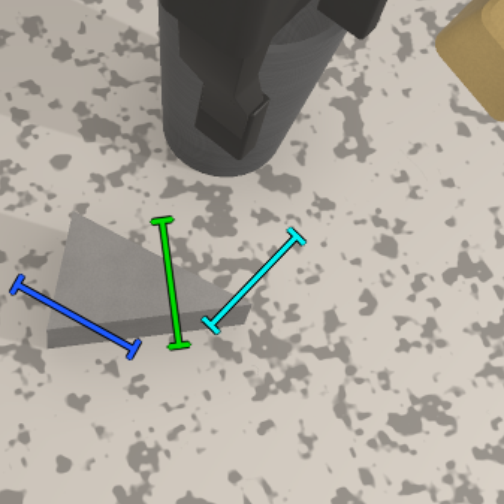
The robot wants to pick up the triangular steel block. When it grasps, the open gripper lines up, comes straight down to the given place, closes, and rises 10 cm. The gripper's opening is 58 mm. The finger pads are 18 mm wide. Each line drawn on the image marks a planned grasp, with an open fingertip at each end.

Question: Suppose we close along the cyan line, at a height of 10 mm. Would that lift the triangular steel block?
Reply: No.
